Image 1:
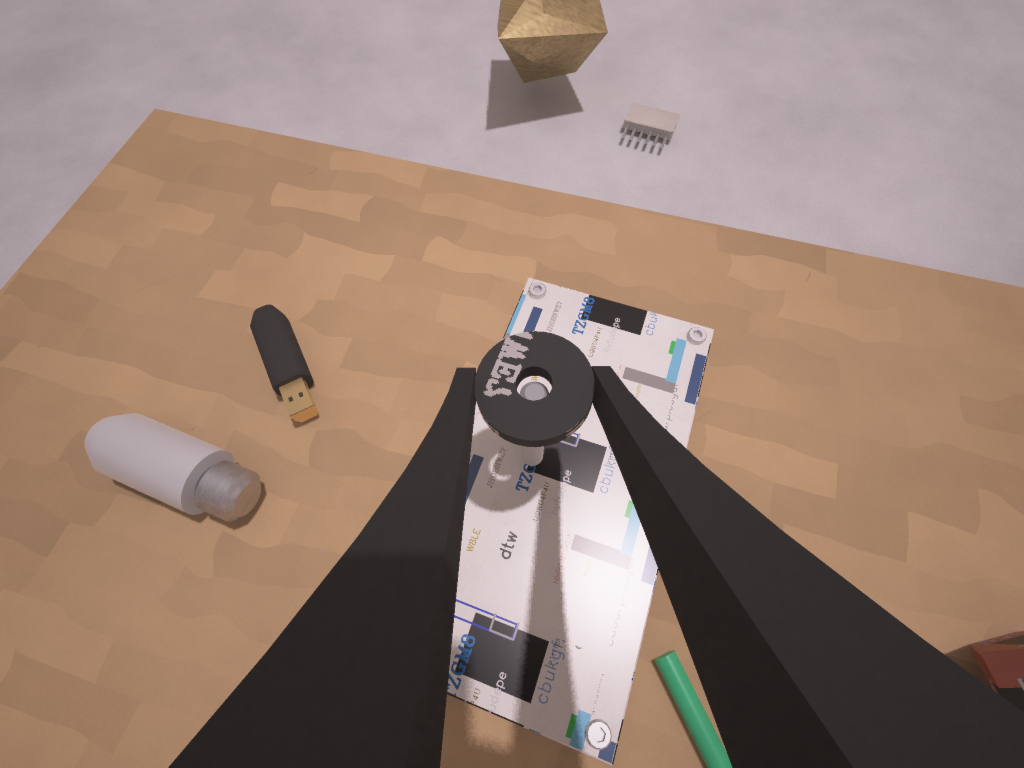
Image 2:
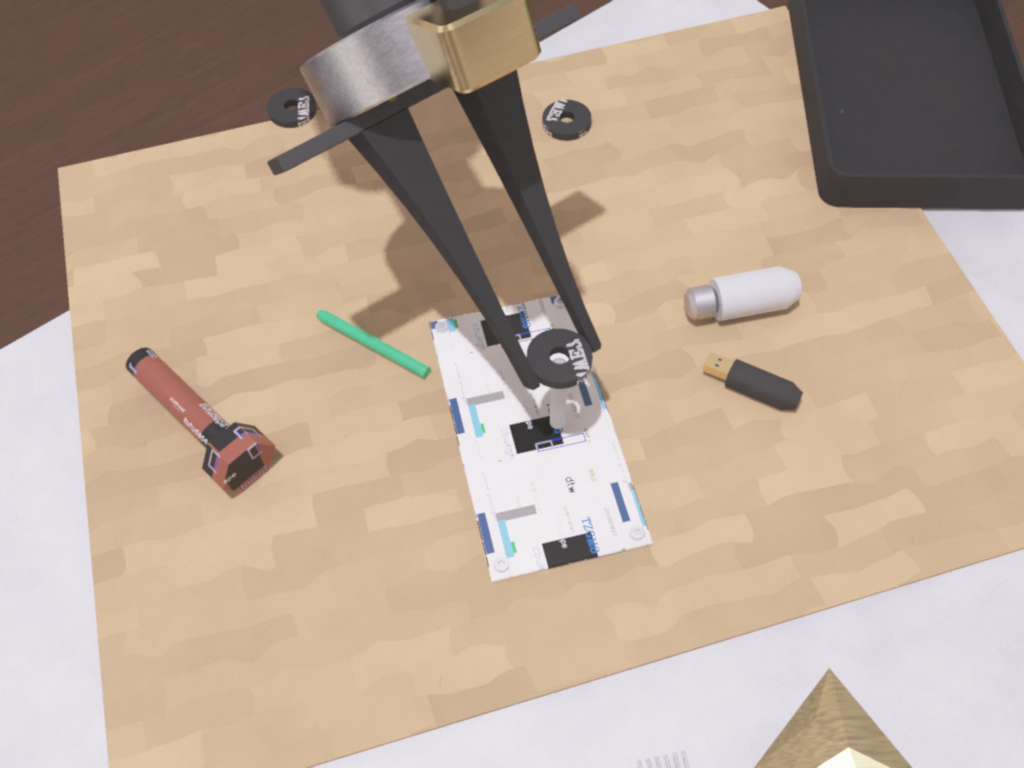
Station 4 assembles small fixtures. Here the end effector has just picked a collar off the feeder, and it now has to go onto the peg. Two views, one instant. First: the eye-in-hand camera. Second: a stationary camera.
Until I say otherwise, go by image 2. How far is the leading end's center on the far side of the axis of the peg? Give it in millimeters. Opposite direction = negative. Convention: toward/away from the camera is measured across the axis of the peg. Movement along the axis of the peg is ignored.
0
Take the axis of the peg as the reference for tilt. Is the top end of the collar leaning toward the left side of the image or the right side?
Right side
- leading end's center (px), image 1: (534, 392)
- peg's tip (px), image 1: (534, 392)
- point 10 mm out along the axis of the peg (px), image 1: (535, 374)
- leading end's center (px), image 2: (558, 361)
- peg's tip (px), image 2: (559, 363)
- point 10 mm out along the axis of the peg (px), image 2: (559, 349)
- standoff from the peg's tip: 1 mm
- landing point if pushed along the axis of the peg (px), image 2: (558, 362)
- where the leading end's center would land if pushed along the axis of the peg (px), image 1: (534, 393)
